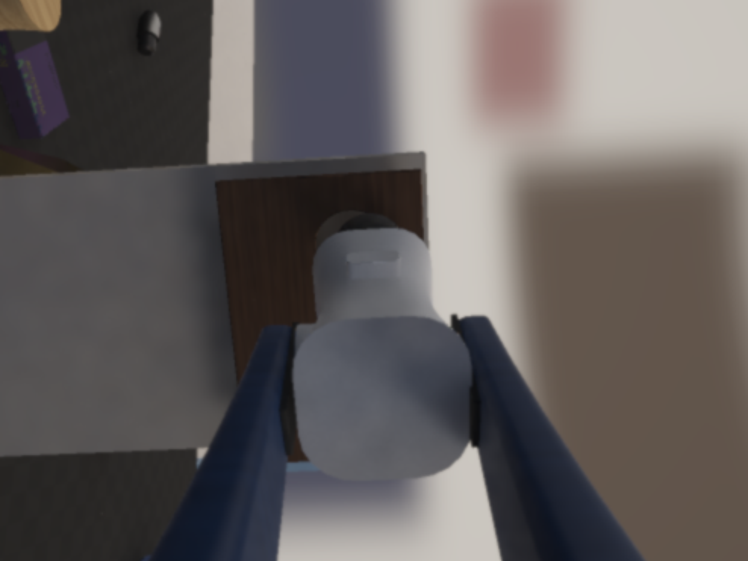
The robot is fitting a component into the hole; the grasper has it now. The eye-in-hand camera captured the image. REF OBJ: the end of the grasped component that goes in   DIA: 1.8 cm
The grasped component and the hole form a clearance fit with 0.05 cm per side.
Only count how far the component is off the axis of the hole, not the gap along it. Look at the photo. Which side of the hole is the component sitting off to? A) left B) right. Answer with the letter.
B
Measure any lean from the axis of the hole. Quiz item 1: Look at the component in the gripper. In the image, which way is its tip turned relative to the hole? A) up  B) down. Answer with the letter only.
A
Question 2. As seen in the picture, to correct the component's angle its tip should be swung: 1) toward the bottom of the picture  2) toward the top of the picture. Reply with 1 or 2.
1
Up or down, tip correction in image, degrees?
Down 3°
